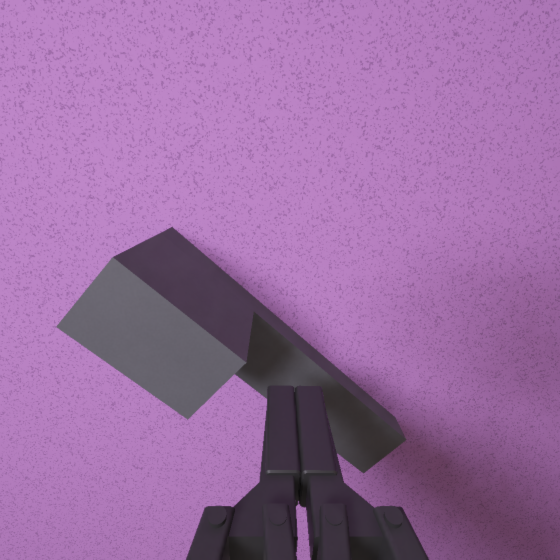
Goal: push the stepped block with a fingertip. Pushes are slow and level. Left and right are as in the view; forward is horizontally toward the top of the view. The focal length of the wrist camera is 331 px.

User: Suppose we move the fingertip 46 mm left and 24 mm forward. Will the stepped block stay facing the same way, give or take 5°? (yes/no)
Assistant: yes

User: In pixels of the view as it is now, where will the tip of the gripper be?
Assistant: (170, 347)

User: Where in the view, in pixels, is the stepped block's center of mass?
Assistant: (235, 343)
